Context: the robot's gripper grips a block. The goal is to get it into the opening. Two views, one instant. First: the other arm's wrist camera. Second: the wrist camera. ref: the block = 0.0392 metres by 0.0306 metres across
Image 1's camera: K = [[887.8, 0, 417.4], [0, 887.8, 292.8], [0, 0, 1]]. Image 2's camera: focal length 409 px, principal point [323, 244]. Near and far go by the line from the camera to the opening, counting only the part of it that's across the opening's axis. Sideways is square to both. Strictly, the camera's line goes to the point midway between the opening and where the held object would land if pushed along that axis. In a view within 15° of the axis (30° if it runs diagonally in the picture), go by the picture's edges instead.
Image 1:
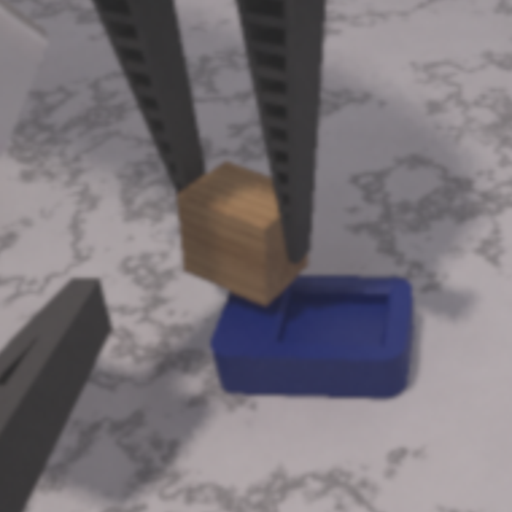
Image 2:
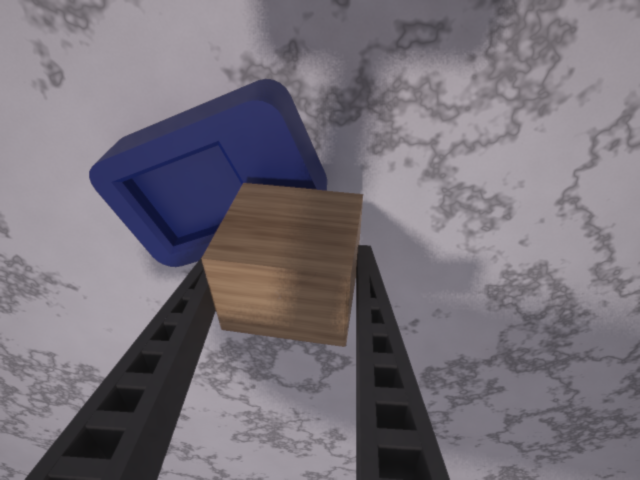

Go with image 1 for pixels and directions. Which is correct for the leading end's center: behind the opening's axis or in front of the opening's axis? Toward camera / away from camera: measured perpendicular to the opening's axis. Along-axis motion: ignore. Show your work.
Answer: Image 1: leading end at [246, 270], opening at [333, 313]
Image 2: leading end at [304, 223], opening at [191, 203]
Let g be the gap along the axis, d the offset away from image 1's camera, and s the offset to the right in image 1
s ≈ -31.0 mm
In image 1 it looks 21.6 mm out along the axis: 0.77 g + 0.64 d + 0.04 s = 21.6
In image 2 it looks 35.7 mm across the axis (right is positive): 0.95 d - 0.32 s = 35.7
Solving: g = 7.1 mm, d = 27.1 mm
So: behind
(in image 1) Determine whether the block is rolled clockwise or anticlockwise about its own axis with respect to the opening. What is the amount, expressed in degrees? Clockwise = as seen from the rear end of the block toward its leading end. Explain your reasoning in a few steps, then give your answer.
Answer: Across its leading end, its midline runs from [208, 254] to [286, 286]
Matched to the opening, that would run from [200, 264] to [292, 275]
So it's rolled about 22° clockwise
So: 22 degrees clockwise
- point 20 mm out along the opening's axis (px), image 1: [328, 273]
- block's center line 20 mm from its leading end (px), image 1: [245, 229]
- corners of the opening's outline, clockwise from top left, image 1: [290, 287], [388, 289], [380, 341], [275, 339]
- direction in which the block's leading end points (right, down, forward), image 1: [-0.09, 0.77, 0.63]
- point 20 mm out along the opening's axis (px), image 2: [173, 237]
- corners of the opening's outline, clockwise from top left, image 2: [119, 185], [216, 147], [261, 221], [171, 249]
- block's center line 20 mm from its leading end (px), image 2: [291, 263]
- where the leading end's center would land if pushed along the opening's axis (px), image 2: [305, 212]
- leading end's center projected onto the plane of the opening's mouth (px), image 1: [249, 283]
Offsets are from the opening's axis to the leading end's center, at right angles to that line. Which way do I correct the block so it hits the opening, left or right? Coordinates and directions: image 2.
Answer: left
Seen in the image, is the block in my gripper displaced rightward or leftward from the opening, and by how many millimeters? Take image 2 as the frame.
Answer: Rightward, 39.1 mm
